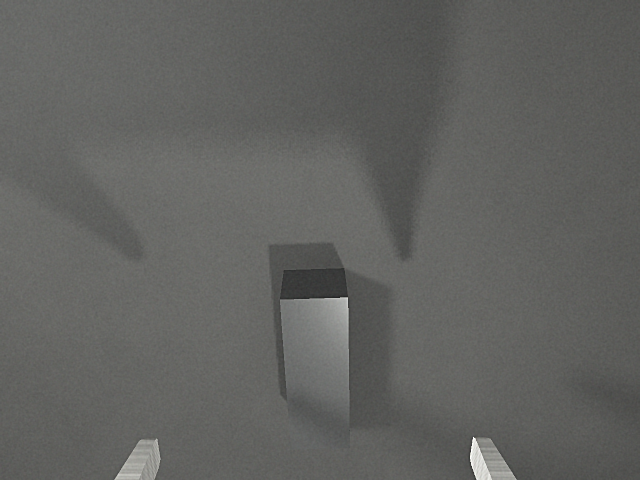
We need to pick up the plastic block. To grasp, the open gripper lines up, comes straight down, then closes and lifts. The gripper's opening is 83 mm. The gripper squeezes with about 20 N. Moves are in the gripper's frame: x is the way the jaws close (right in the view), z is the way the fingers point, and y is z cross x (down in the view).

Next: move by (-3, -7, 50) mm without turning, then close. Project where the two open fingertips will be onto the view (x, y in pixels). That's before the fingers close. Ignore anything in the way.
(190, 324) and (425, 324)

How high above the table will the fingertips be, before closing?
14 mm

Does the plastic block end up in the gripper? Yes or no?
Yes
